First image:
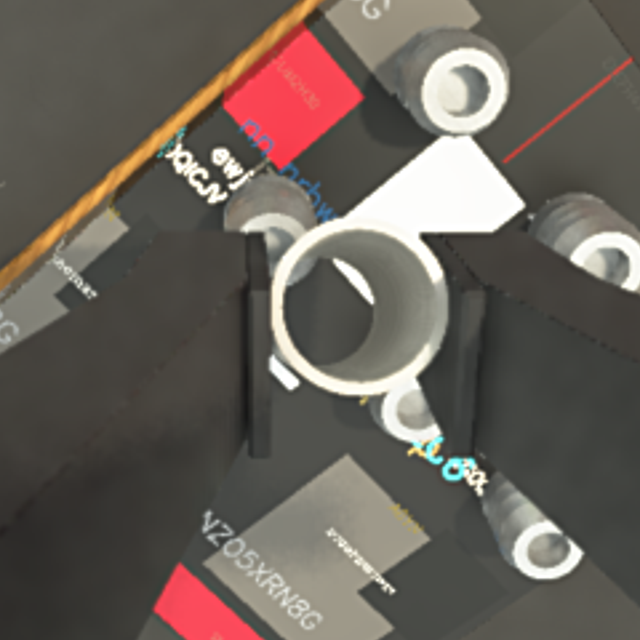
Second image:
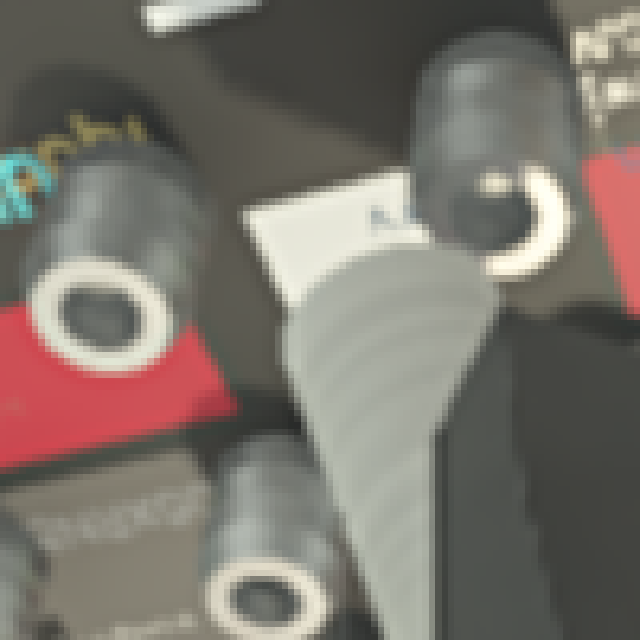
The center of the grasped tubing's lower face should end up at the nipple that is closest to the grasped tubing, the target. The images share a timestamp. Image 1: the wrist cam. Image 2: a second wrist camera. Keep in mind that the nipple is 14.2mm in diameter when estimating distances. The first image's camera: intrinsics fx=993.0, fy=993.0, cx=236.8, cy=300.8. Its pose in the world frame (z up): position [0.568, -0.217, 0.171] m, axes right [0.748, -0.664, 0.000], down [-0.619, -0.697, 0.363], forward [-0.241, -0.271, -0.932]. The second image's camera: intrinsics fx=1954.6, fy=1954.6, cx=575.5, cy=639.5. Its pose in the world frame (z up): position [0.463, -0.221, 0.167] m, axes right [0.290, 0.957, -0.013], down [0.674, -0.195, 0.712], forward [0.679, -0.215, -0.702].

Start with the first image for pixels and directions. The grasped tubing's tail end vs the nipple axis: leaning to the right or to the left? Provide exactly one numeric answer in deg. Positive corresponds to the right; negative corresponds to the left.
4
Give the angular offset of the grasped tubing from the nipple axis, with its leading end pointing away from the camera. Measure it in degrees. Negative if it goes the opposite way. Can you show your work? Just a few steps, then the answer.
Leading end at (319, 311)
30 mm back along its center line: (346, 307)
If it were straight, that would be at (341, 416)
The difference has a component of 97.3 px nearer to the camera
At about 8.58 px/mm, that's 97.3 / 8.58 = 11.3 mm
Its tail end leans asin(11.3 / 30) = 22° that way, so its leading end points further from the camera
So: 22
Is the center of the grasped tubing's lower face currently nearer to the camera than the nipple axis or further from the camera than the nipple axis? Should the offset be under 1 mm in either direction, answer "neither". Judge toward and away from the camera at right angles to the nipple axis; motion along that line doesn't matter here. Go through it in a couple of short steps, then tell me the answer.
The first image: leading end at (319, 311), nipple at (272, 250)
The second image: leading end at (391, 325), nipple at (494, 216)
Let g be the gap along the axis, d the offset away from the first image's camera, and s the offset to the right in the first image
s ≈ 5.1 mm
In the first image it looks 8.8 mm out along the axis: 0.32 g + 0.95 d - 0.05 s = 8.8
In the second image it looks 8.6 mm out along the axis: 0.55 g - 0.14 d + 0.82 s = 8.6
Solving: g = 9.6 mm, d = 6.3 mm
So: Further
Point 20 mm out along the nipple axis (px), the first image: (278, 302)
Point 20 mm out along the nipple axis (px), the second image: (482, 375)
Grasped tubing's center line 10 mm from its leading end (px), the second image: (430, 420)
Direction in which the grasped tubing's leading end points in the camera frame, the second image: [-0.33, -0.78, 0.53]
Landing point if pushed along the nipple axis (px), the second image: (400, 251)
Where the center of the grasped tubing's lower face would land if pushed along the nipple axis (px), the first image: (314, 286)
